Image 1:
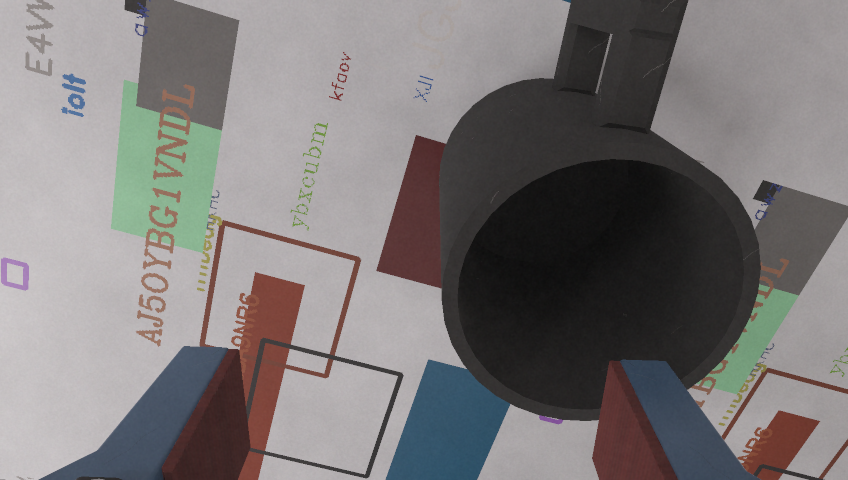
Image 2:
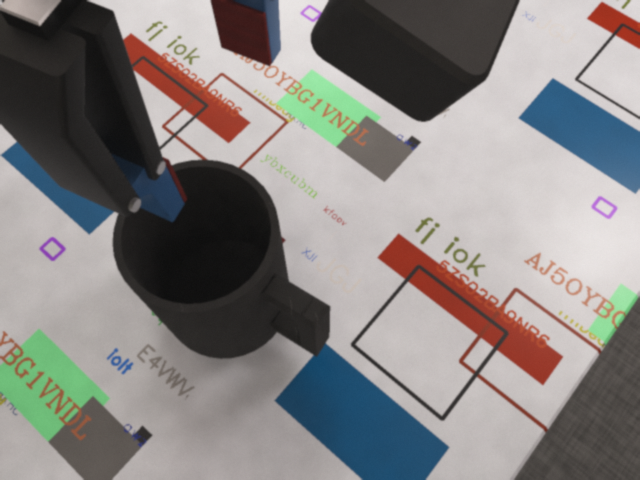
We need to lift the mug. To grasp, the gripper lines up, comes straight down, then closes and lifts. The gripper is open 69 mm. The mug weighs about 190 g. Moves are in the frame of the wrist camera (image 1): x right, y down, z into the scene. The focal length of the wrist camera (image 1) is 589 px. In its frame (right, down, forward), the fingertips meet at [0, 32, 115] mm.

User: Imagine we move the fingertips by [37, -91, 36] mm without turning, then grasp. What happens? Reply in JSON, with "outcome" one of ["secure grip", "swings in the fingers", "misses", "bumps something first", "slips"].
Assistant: {"outcome": "secure grip"}
